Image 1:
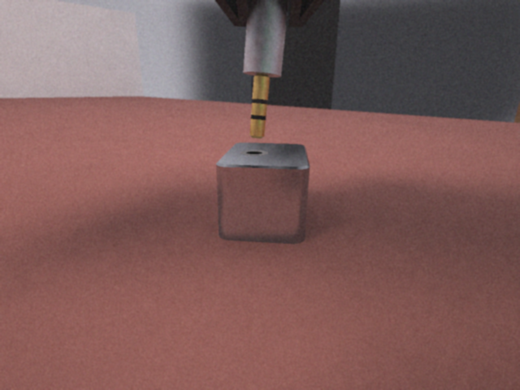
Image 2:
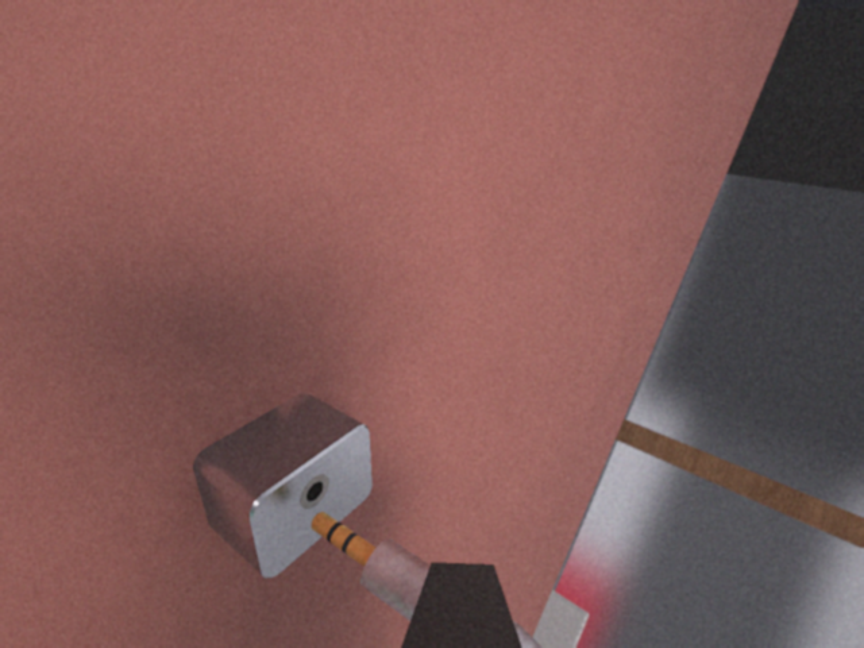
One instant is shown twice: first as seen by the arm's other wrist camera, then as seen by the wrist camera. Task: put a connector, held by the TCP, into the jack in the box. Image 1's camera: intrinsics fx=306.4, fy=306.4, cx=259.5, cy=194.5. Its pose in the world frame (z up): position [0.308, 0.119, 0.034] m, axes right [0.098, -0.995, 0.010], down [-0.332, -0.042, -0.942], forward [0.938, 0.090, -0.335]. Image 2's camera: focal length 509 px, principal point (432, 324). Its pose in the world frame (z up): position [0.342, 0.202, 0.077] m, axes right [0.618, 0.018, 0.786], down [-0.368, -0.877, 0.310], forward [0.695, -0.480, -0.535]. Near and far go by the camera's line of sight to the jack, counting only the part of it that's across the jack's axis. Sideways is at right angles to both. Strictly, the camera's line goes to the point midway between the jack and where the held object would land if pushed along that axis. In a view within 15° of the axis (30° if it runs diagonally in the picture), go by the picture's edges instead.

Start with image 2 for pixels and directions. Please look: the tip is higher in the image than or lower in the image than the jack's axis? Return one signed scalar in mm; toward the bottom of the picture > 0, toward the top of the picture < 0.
3.6
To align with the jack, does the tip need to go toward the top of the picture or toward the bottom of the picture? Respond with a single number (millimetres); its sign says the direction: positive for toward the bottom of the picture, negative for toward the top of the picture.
-3.6
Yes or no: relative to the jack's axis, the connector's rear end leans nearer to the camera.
No
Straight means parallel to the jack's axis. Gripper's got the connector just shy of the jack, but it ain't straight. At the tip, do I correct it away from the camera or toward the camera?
Away
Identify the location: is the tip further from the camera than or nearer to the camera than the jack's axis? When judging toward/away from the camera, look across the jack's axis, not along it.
Nearer
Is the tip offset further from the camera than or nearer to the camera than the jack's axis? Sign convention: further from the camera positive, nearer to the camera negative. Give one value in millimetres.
-0.8
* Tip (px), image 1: (256, 137)
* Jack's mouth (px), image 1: (254, 152)
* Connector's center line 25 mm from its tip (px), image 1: (266, 19)
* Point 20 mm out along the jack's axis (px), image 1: (254, 66)
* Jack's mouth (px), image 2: (314, 491)
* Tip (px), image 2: (316, 519)
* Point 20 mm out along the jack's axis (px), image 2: (394, 549)
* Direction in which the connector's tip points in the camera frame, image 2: [-0.83, -0.34, 0.44]
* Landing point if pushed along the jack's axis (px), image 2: (300, 506)
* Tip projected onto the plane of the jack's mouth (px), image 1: (256, 156)
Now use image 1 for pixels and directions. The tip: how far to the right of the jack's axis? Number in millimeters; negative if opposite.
0.6
